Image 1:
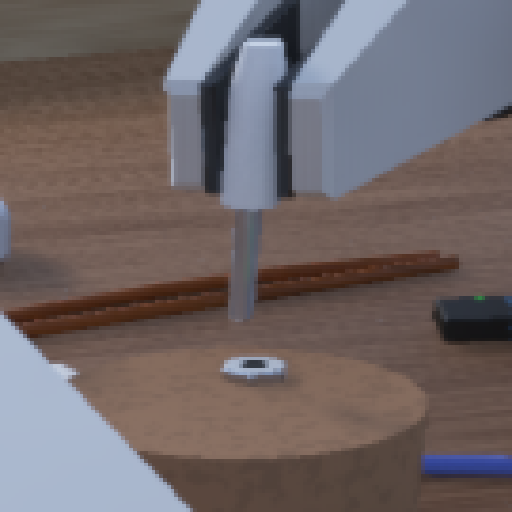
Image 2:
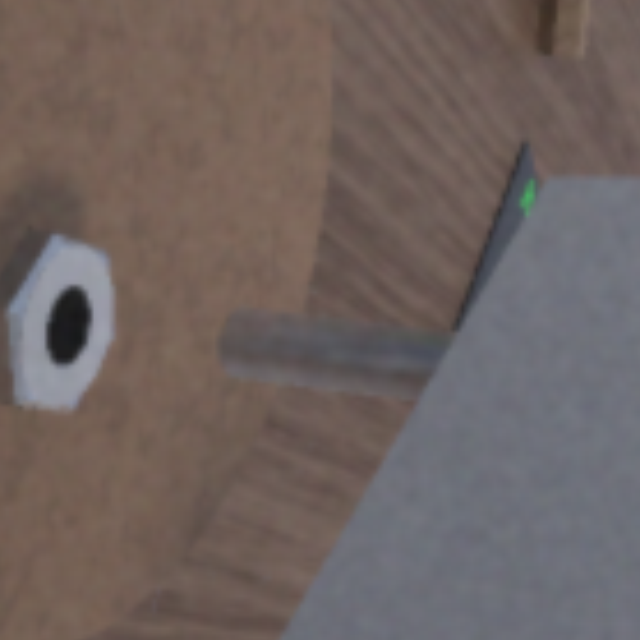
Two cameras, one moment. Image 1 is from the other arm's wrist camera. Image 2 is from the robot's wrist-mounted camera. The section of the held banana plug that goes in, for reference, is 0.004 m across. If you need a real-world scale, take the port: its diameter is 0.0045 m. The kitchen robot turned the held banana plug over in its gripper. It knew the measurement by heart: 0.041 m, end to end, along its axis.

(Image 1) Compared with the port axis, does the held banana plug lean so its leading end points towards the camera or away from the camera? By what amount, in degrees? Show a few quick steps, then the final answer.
If it were straight, the held banana plug would be seen about 75° from end-on
It's seen about 74° from end-on
Its back end leans 75 - 74 = 1° towards the camera, so its leading end points away from the camera
So: Away, 1°

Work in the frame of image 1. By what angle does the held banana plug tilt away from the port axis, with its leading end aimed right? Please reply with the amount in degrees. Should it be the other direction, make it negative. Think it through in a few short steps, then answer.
Leading end at x=240, y=318
30 mm back along its center line: x=256, y=122
If it were straight, that would be at x=248, y=121
The difference has a component of 8.3 px right
At about 6.98 px/mm, that's 8.3 / 6.98 = 1.2 mm
Its back end leans asin(1.2 / 30) = 2° that way, so its leading end points left
So: -2
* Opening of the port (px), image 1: x=254, y=364
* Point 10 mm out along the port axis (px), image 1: x=257, y=302
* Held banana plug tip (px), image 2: x=228, y=340
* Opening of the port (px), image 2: x=68, y=326
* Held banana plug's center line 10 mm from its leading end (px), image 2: x=396, y=361
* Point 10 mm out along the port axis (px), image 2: x=237, y=352
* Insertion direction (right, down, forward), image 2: [-0.98, -0.14, 0.17]
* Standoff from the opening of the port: 7.9 mm
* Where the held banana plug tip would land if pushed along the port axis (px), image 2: x=98, y=320
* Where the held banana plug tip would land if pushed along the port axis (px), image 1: x=238, y=368

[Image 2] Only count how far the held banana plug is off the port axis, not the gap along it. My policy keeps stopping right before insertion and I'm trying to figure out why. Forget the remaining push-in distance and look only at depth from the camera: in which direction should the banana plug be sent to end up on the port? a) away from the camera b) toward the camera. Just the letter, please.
b

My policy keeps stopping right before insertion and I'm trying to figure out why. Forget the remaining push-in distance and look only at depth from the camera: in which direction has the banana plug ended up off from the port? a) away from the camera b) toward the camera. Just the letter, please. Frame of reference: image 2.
a
